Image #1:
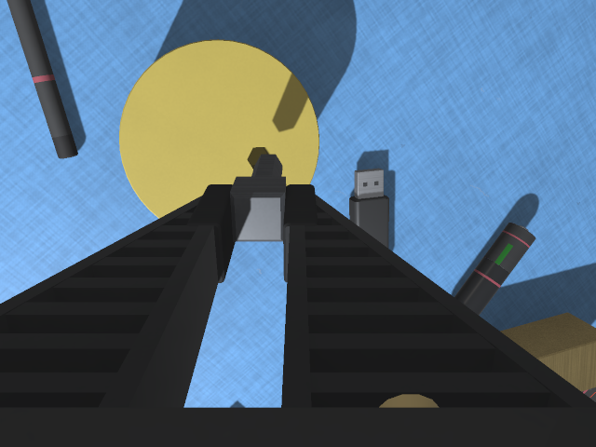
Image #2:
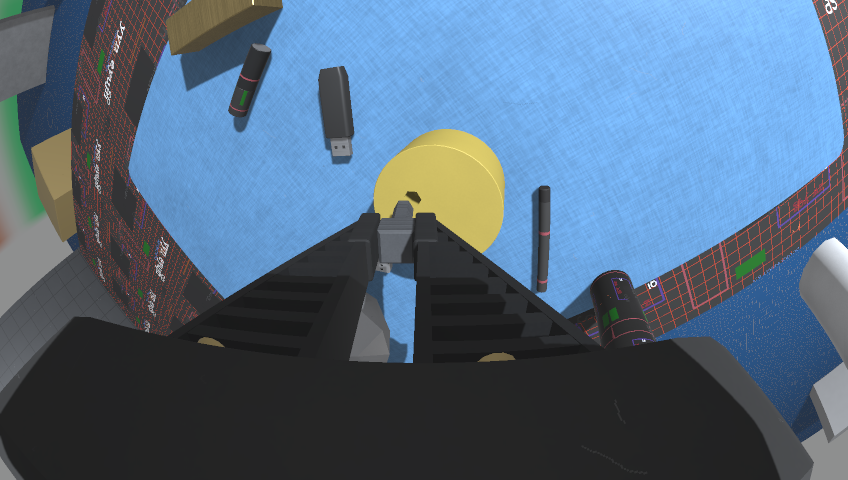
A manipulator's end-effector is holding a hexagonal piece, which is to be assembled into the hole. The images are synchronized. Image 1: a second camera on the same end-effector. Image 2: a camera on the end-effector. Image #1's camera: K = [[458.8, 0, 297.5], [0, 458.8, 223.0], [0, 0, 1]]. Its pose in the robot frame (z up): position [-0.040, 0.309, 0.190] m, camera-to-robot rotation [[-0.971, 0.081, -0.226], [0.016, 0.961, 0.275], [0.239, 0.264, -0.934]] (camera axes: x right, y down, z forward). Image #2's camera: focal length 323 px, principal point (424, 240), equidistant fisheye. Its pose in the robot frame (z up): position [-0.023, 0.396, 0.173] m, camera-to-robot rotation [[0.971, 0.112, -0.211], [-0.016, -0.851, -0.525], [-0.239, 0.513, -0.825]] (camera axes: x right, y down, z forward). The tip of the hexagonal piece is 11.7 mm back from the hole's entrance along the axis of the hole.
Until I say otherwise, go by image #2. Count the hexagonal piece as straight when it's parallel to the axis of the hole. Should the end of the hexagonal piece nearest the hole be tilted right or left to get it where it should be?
right

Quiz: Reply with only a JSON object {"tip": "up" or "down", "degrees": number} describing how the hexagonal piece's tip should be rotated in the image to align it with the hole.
{"tip": "up", "degrees": 8}

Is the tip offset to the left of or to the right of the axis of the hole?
left
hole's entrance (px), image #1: (260, 158)
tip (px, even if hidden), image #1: (268, 165)
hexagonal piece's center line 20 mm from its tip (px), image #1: (264, 186)
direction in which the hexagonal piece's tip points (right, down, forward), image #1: [0.00, -0.40, 0.91]
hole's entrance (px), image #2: (412, 198)
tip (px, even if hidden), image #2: (403, 208)
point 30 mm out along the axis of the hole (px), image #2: (392, 228)
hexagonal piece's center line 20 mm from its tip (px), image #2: (400, 223)
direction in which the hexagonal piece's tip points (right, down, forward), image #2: [0.00, -0.40, 0.91]
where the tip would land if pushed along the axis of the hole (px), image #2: (410, 197)
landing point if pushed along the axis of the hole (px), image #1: (262, 160)
